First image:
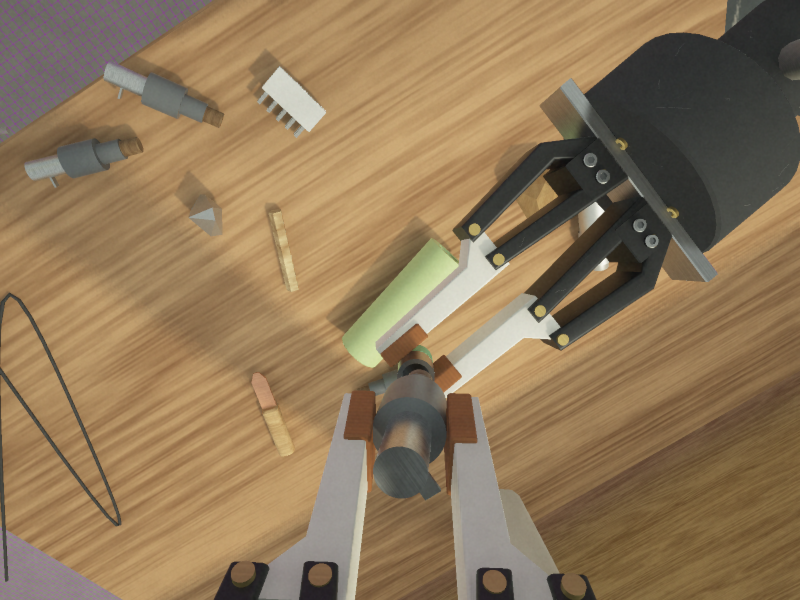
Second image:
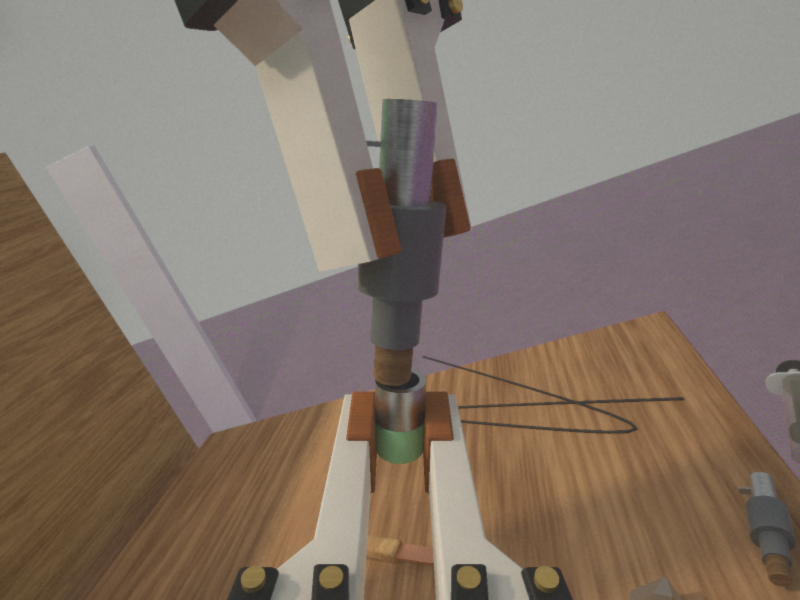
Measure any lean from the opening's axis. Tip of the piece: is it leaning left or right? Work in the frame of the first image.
Right.
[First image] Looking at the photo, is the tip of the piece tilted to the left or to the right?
To the right.
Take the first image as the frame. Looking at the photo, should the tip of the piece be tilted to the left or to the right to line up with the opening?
To the left.
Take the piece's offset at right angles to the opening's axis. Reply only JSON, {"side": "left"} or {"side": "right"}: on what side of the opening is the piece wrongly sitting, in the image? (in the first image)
{"side": "right"}
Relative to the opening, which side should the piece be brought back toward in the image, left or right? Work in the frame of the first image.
Left
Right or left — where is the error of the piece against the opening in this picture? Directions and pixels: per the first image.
Right
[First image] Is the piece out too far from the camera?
Yes
